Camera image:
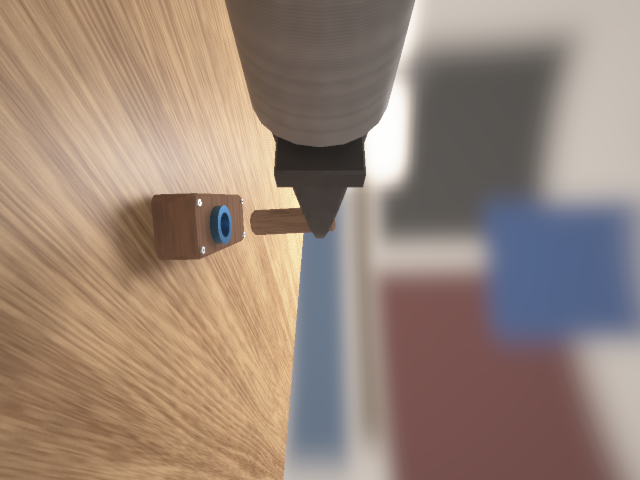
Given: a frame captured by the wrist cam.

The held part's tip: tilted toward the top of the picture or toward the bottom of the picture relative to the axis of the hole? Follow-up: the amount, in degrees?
1° down
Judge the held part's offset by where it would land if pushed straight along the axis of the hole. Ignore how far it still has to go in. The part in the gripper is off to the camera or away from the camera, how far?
To the camera, 12.8 mm.
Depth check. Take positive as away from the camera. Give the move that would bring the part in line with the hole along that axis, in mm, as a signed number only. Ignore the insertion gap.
+12.8
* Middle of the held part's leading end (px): (252, 222)
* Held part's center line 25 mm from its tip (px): (293, 220)
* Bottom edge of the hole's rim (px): (225, 237)
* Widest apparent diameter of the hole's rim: 25 px
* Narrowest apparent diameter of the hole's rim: 9 px
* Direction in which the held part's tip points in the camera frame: [-1.00, 0.05, 0.07]
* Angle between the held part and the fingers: 86°
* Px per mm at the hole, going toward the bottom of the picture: 1.5
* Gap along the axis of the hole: 21.9 mm
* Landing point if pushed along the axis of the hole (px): (217, 223)
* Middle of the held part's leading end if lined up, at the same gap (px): (258, 223)
